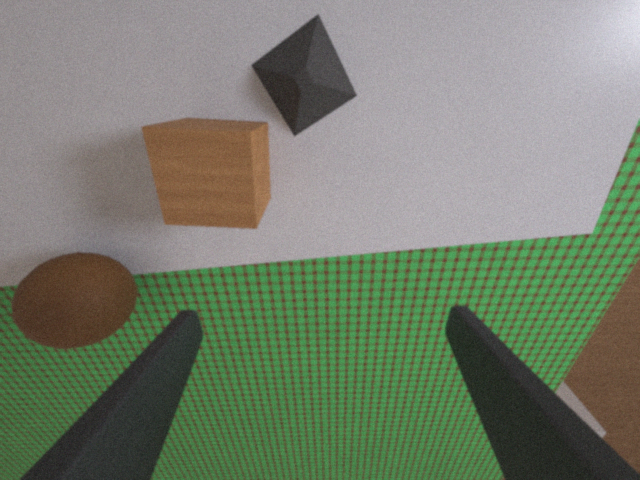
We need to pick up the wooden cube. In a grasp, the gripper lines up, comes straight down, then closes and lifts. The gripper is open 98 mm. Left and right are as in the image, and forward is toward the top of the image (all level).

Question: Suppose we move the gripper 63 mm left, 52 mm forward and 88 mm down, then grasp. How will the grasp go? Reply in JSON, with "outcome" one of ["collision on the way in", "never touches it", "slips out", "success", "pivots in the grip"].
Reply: {"outcome": "success"}

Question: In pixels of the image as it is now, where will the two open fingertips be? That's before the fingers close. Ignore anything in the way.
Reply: (131, 147) and (297, 143)

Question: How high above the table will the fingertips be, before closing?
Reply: 27 mm
